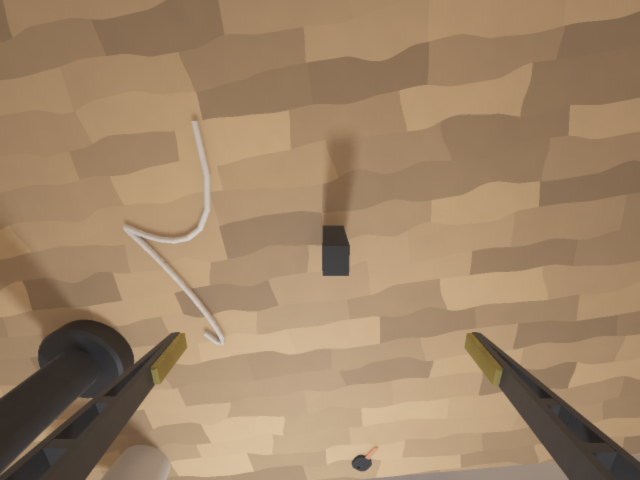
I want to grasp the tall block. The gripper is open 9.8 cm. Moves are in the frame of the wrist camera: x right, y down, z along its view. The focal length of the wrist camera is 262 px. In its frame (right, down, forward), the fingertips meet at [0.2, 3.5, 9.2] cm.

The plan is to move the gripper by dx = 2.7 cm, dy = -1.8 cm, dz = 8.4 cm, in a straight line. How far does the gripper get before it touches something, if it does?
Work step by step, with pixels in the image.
Path of the gripper's tip: [324, 339] to [362, 266]
Height above the table: 16.6 cm to 8.1 cm
Nothing is in the way.
Answer: All the way

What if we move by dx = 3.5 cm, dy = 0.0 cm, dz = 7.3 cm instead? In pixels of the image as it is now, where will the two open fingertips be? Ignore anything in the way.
[300, 295] and [456, 295]

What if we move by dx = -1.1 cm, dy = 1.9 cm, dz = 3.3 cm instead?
[199, 352] and [404, 353]

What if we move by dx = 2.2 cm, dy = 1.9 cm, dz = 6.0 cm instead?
[276, 333] and [445, 333]

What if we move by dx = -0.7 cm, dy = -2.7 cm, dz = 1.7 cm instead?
[189, 259] and [425, 258]

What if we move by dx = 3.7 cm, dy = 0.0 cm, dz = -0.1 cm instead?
[290, 340] and [573, 340]

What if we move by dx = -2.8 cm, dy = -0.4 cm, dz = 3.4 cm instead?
[164, 305] and [367, 304]

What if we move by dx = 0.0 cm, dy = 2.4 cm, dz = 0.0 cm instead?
[186, 408] and [464, 409]

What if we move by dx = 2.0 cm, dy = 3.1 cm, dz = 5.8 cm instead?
[273, 354] and [444, 354]
